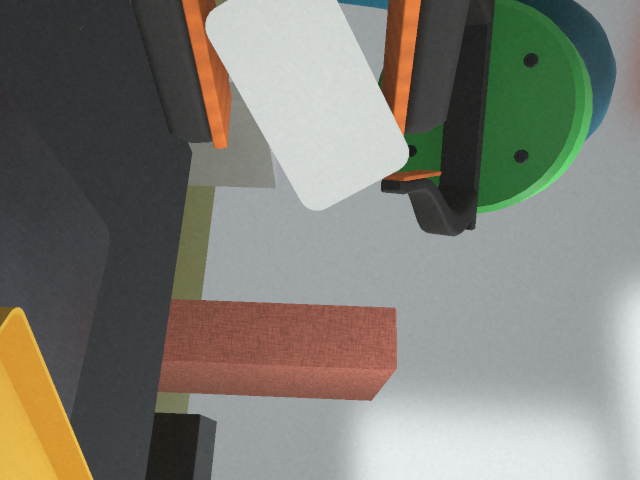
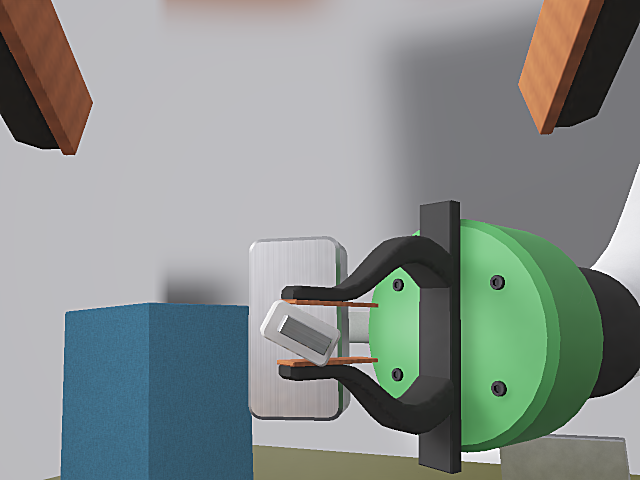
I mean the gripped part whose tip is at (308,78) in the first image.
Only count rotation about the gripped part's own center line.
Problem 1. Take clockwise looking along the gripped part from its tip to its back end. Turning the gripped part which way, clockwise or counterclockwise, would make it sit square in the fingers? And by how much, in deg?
Counterclockwise, 26.0°
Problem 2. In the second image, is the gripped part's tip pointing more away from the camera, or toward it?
Toward
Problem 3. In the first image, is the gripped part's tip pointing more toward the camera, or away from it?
Away
